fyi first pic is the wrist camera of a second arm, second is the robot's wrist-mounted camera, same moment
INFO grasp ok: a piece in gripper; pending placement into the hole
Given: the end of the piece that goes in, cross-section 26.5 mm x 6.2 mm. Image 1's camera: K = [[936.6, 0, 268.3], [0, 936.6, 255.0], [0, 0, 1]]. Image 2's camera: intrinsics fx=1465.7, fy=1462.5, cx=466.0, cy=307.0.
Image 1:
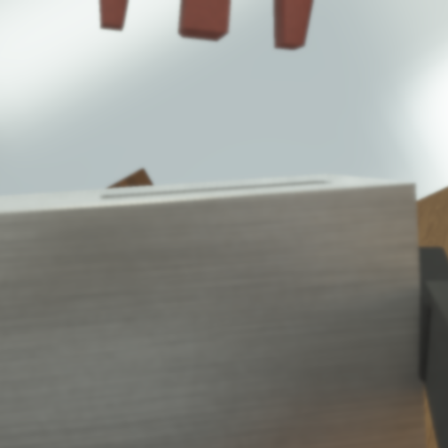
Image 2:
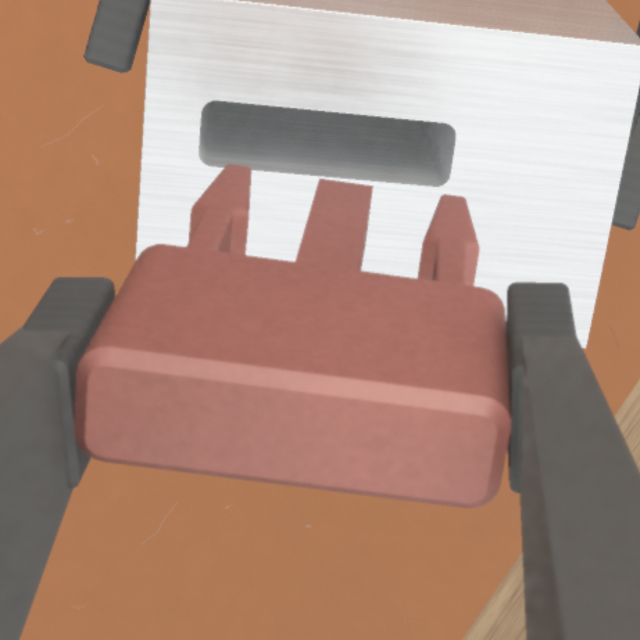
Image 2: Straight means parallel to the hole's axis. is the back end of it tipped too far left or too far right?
left

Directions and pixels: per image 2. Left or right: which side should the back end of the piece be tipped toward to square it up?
Right

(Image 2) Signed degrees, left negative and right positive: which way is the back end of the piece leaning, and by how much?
-7.8°

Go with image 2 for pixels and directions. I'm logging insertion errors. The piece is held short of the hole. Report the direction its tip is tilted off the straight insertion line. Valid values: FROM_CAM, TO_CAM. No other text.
FROM_CAM

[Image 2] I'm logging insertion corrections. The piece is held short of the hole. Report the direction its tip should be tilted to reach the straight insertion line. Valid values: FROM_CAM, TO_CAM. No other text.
TO_CAM

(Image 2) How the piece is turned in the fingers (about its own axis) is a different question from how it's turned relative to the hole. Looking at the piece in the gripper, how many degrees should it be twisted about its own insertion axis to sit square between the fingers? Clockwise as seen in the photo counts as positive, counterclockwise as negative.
-7.7°
